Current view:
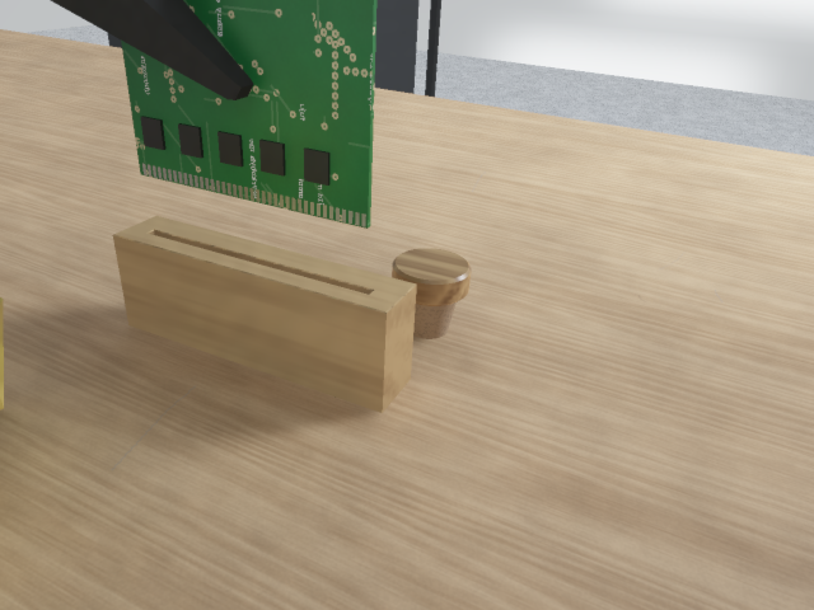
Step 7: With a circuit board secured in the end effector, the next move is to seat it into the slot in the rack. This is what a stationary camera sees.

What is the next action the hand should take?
It's lined up and straight, so guide it straight in.
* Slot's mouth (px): (253, 259)
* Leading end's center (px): (247, 199)
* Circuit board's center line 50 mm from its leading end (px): (234, 10)
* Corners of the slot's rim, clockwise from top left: (149, 233), (155, 230), (371, 289), (366, 293)
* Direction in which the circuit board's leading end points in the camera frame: [-0.05, 0.87, 0.49]
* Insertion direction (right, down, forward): [-0.05, 0.87, 0.49]
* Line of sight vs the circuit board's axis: 70 degrees
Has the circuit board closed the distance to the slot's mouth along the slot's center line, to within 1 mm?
No
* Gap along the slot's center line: 19 mm
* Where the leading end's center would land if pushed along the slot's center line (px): (251, 259)
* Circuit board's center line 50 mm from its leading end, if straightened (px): (234, 10)
